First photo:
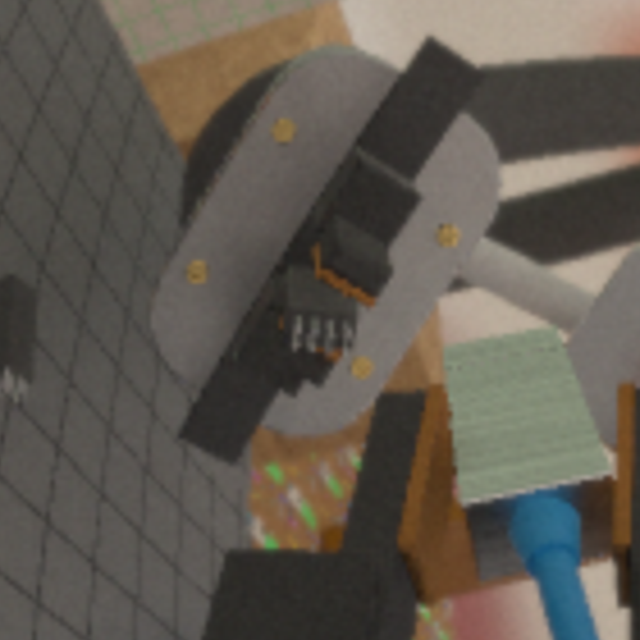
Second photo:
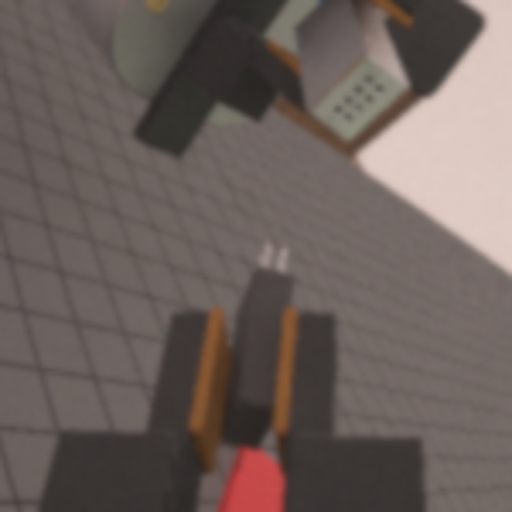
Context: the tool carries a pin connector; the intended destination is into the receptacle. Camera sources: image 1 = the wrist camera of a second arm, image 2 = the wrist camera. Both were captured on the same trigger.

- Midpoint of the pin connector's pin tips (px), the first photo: (322, 341)
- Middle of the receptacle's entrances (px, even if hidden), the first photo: (504, 368)
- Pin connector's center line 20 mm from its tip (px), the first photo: (319, 305)
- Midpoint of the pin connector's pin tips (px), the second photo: (268, 265)
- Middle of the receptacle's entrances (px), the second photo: (358, 99)
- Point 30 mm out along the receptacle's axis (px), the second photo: (385, 200)
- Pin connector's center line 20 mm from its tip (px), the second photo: (256, 357)
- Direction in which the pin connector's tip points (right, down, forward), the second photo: [0.03, -0.74, 0.67]
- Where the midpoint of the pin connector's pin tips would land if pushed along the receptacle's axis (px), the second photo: (264, 196)
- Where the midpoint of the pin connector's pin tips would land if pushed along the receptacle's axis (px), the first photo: (312, 400)
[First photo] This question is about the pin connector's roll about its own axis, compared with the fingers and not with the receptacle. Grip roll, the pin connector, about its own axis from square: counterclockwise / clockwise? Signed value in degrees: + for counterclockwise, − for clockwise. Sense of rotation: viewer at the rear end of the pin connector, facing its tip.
-23
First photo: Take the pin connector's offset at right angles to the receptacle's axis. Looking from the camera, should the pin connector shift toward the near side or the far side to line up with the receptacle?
Near side
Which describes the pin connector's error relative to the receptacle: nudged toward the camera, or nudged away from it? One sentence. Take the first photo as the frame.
It's nudged away from the camera.
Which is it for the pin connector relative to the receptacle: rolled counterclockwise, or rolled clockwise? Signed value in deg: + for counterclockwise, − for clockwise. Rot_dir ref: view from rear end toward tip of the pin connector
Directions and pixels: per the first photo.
22
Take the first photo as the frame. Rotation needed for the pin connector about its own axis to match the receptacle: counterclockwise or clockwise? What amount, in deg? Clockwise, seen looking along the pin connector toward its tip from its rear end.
22° clockwise
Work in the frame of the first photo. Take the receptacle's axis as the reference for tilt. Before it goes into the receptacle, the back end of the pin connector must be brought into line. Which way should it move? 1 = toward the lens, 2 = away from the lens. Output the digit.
1
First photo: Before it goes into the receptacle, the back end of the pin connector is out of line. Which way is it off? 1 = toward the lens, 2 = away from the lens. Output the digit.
2
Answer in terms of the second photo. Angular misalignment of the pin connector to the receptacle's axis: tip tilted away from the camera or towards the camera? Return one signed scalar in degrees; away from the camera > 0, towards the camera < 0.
-1
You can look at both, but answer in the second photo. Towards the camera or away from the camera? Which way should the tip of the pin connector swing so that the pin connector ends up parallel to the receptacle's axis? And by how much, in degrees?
1° away
